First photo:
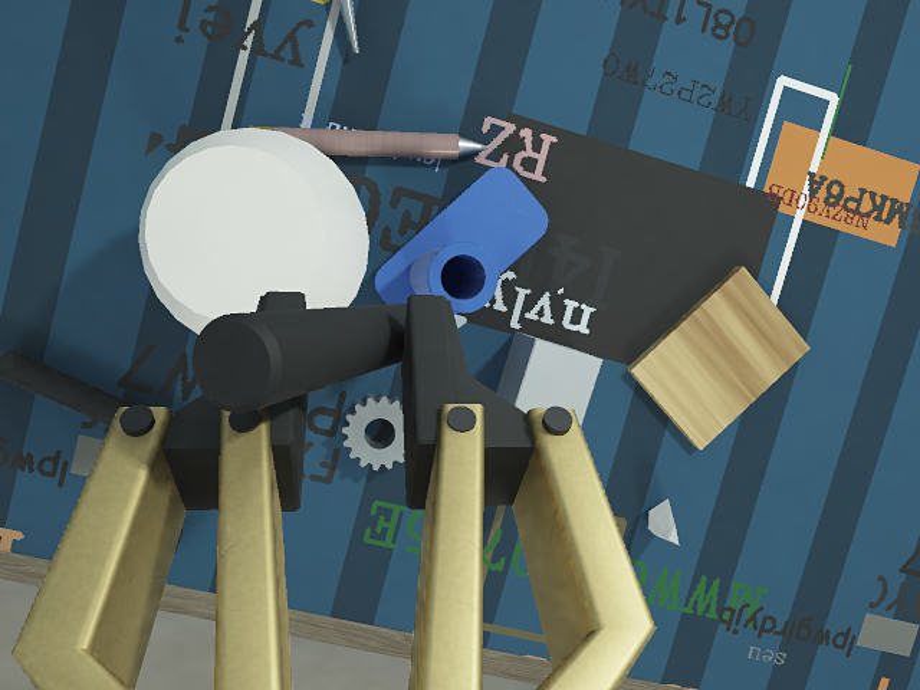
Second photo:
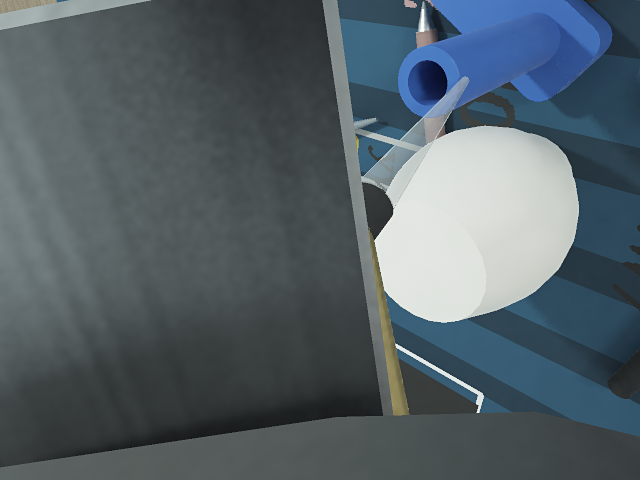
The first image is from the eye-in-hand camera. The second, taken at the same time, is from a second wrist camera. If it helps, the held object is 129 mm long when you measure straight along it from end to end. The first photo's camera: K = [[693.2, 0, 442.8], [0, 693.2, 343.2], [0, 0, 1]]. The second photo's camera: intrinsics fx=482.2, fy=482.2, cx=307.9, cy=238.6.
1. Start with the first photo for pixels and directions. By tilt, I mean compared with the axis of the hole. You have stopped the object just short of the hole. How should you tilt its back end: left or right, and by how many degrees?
Right, 21°

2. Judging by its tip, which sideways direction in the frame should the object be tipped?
Left

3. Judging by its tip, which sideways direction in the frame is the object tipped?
Right

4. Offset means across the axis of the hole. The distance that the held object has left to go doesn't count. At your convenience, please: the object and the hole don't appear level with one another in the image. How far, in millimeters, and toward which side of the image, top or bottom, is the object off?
Toward the bottom, 12.9 mm
